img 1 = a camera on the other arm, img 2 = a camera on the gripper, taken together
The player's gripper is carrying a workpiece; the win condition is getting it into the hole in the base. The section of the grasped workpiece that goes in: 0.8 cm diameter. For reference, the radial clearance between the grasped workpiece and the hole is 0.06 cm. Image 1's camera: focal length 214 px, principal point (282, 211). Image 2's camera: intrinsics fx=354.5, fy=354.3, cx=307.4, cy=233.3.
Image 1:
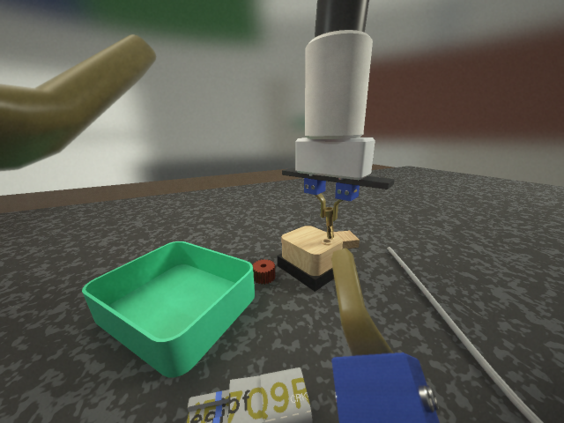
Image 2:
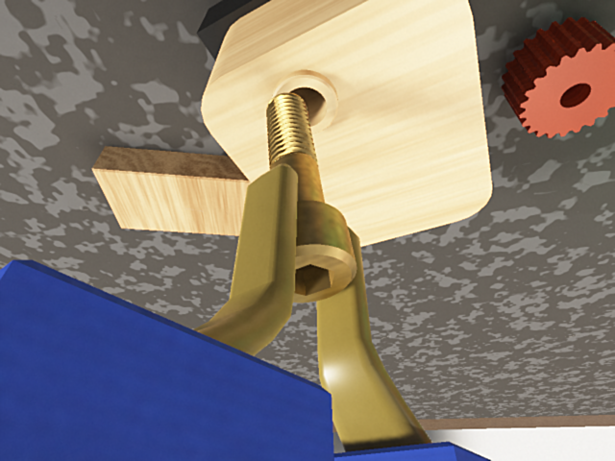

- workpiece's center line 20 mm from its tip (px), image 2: (295, 182)
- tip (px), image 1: (330, 237)
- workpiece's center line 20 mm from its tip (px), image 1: (329, 222)
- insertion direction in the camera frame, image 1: [0.02, 0.94, 0.35]
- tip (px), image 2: (286, 111)
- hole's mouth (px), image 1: (326, 240)
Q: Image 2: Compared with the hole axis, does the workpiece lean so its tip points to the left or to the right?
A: left
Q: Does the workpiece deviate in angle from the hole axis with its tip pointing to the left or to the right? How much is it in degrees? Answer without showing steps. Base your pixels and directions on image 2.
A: left, 6.9°
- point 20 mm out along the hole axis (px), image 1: (327, 225)
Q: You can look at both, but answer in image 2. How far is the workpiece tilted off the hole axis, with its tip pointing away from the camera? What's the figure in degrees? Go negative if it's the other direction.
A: 1.4
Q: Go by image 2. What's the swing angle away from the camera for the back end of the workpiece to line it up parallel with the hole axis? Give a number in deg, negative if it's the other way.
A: 1.4
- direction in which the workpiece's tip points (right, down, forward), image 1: [0.13, 0.91, 0.38]
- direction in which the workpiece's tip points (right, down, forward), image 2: [-0.11, -0.77, 0.63]
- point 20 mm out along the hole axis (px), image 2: (302, 174)
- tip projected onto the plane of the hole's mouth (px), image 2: (287, 96)
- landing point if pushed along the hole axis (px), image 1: (330, 241)
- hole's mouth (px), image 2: (304, 108)
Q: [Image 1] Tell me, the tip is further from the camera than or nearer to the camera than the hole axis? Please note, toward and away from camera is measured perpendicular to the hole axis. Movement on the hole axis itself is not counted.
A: nearer
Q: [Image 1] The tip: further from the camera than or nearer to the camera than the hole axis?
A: nearer
